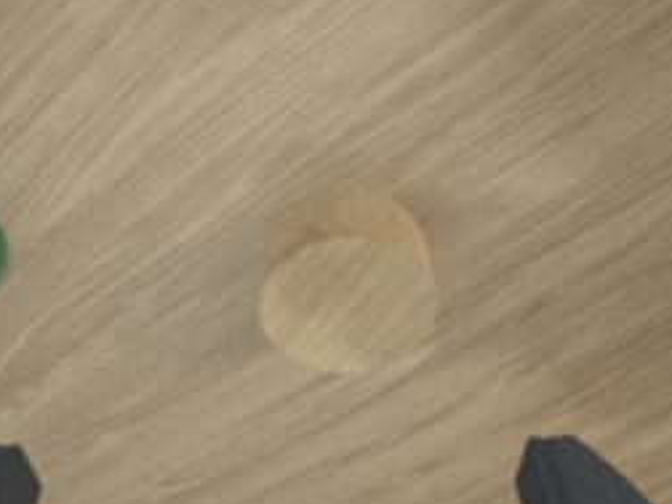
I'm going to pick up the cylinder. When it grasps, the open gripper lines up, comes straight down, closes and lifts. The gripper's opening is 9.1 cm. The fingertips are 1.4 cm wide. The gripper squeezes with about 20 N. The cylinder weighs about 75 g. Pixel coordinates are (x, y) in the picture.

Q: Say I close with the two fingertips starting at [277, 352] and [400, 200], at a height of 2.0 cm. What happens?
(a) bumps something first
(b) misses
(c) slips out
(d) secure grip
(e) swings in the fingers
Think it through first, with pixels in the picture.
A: Way in: clear.
The fingers overlap it by 1.3 cm from their tips.
Width at the pads: 6.8 cm
Once gripped, the pads press on it head-on.
Weight: about 75 g
Center of mass: [347, 284], 0.7 cm horizontally from the middle of where it's gripped
The pads can hold that.
Answer: d
